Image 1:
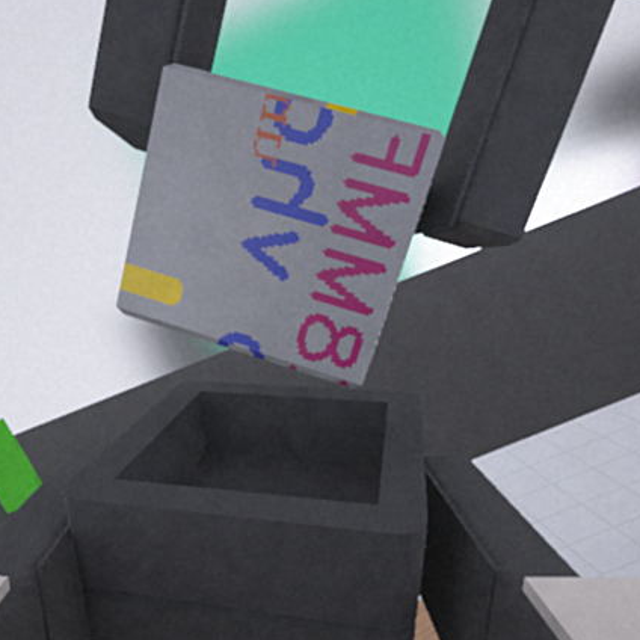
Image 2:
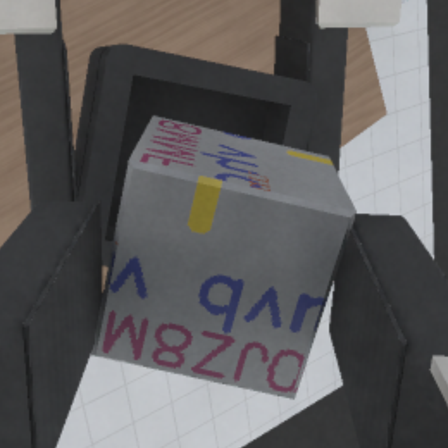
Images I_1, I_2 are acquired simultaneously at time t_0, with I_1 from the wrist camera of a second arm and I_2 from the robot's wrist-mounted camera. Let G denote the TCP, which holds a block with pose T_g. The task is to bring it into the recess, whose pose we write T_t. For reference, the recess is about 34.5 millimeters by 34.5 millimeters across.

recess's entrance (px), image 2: (199, 171)
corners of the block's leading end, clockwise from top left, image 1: (123, 314), (202, 309), (366, 360), (353, 388)
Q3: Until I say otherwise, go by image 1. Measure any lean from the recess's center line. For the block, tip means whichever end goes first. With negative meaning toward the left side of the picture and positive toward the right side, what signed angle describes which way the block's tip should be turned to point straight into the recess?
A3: +17°
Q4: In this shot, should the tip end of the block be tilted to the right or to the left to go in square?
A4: It should be tilted to the right.
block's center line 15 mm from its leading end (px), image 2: (219, 248)
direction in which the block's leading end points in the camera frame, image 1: [-0.27, 0.92, 0.28]
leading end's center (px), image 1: (263, 340)
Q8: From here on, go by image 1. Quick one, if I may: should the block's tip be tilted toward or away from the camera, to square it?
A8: Away
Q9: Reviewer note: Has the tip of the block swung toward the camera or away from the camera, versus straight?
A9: The tip has swung 7° toward the camera.
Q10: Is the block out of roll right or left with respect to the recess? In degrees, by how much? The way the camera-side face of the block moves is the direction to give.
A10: 1 degree left
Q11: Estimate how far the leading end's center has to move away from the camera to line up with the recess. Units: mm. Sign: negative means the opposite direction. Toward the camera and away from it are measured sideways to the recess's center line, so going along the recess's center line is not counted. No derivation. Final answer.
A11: -6.5
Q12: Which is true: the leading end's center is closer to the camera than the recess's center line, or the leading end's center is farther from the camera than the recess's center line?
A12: farther
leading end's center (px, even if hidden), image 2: (220, 216)
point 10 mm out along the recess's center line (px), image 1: (268, 373)
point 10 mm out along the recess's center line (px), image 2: (211, 180)
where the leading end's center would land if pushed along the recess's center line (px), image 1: (265, 419)
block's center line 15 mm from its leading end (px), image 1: (290, 242)
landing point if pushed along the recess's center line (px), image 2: (203, 201)
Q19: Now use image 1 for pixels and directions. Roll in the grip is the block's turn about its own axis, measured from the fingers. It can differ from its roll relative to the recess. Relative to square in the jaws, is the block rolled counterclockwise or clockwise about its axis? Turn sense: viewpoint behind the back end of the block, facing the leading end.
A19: clockwise
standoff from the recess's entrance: 13.1 mm
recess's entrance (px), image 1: (269, 435)
